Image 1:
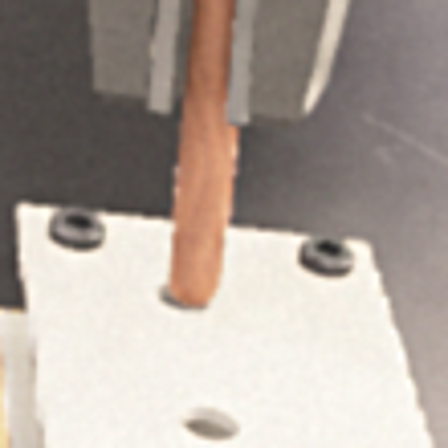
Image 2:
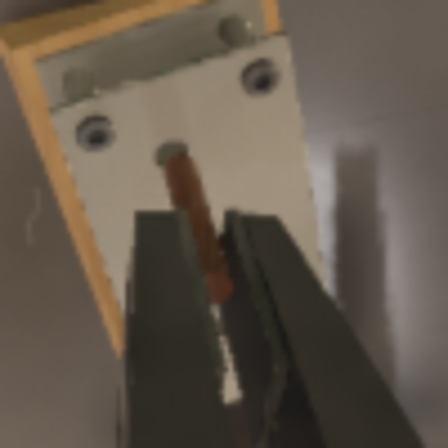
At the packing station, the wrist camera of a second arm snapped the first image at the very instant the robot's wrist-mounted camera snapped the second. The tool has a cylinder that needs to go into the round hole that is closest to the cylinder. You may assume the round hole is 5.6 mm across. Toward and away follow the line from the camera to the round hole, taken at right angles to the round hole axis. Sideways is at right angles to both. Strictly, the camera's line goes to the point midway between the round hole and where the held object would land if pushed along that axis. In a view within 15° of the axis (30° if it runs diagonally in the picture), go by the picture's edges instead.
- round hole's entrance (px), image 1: (183, 296)
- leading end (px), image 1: (192, 304)
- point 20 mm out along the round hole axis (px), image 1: (224, 118)
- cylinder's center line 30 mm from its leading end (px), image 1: (221, 7)
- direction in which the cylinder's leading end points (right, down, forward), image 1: [-0.08, 0.91, 0.41]
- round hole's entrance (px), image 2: (171, 154)
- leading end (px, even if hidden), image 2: (178, 161)
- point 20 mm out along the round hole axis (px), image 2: (207, 243)
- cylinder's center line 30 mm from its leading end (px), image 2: (210, 279)
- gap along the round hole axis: 0 mm
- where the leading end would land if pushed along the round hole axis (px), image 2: (177, 160)
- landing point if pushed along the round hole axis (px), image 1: (192, 306)
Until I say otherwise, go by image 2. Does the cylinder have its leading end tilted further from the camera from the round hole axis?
yes
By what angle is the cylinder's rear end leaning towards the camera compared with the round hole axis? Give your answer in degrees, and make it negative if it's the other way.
10
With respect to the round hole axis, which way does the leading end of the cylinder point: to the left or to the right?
right
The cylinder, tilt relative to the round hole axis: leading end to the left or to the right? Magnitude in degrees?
right, 4°
